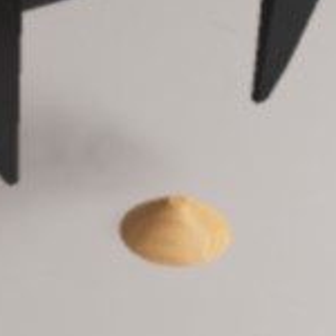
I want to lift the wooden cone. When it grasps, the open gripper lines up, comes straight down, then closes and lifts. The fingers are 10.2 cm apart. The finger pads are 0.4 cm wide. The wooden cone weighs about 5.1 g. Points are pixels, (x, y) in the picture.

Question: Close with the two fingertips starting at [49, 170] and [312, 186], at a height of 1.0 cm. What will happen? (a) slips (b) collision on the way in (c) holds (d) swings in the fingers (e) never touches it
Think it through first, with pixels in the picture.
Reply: Way in: clear.
Between the pads: nothing. They close 0.8 cm short of it.
Answer: e
